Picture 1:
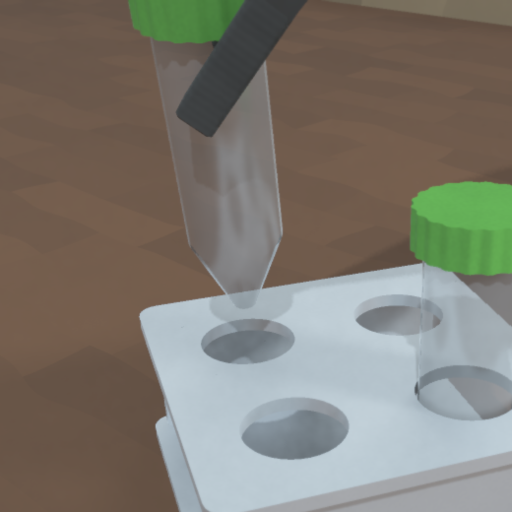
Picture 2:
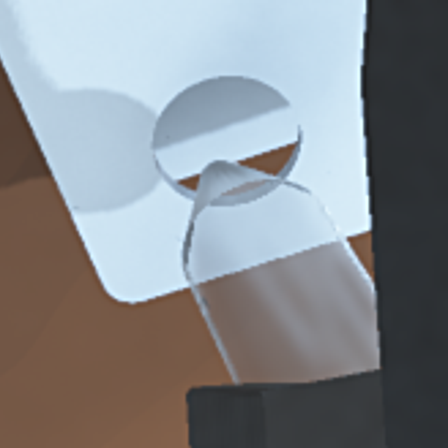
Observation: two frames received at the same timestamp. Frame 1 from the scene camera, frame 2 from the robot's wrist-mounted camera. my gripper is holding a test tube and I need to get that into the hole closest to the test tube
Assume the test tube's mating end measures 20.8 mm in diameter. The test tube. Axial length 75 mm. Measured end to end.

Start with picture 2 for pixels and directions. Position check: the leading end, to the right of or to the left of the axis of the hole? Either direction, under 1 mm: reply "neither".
left

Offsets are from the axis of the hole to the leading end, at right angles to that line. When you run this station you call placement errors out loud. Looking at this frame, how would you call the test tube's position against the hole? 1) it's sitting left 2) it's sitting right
1

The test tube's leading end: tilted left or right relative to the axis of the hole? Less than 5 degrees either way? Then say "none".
left

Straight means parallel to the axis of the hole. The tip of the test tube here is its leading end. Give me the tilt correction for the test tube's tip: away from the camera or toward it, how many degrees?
Away from the camera, 4°

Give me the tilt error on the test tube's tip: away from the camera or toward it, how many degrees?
Toward the camera, 4°

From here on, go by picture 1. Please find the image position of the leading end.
[245, 302]

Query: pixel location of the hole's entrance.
[248, 340]

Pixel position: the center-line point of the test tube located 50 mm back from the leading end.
[216, 99]

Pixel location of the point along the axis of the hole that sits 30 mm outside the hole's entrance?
[238, 220]

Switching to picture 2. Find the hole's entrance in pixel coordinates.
[226, 142]

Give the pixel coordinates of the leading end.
[217, 175]

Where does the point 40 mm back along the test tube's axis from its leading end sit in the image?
[308, 340]

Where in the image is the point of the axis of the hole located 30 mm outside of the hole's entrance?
[245, 251]

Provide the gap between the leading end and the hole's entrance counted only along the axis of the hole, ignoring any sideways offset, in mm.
9.1 mm

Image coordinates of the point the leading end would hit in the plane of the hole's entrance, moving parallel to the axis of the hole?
[213, 144]

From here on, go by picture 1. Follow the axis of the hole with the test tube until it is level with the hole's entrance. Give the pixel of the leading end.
[247, 336]
